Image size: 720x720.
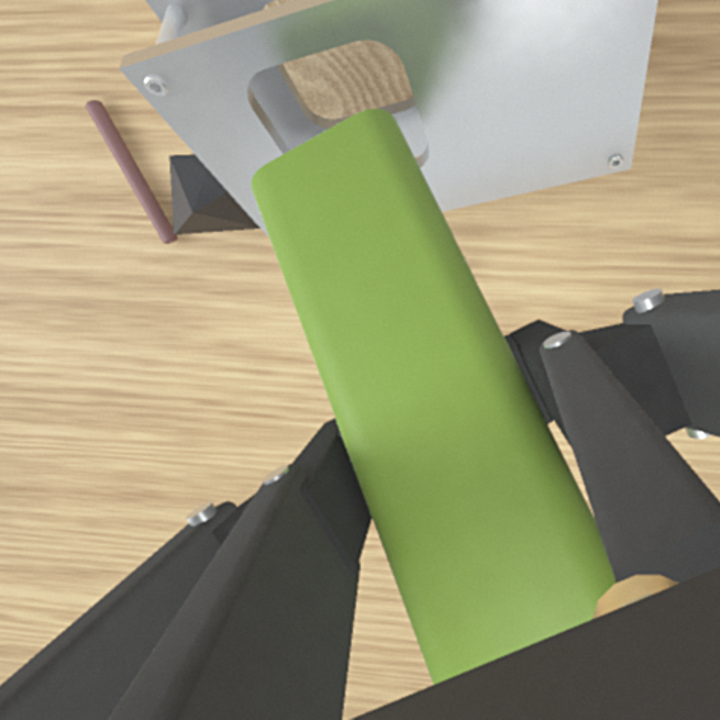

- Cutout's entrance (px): (345, 128)
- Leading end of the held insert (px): (343, 182)
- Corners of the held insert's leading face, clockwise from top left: (243, 176), (380, 99), (421, 186), (316, 242)
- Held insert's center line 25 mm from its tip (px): (378, 261)
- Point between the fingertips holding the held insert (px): (445, 404)
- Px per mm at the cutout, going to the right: 3.7
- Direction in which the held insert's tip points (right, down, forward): [-0.40, -0.88, 0.27]
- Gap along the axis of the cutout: 19.1 mm
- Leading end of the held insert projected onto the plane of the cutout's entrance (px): (344, 131)
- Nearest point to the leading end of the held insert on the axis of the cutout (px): (344, 178)

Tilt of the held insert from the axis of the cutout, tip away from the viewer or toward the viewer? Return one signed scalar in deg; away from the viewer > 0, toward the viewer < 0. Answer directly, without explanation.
-4

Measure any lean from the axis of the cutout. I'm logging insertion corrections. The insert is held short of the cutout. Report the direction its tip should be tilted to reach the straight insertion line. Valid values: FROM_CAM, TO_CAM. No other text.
FROM_CAM

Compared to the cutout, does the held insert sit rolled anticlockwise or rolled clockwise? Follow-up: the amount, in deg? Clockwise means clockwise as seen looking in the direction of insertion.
2° anticlockwise

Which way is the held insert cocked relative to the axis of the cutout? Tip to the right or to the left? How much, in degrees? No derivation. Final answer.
20° left

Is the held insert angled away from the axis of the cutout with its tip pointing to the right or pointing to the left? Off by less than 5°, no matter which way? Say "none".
Left

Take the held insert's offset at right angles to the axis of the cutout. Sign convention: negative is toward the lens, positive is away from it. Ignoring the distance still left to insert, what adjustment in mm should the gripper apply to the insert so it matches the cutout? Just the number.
-1.2

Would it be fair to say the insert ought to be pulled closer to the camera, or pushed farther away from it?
pulled
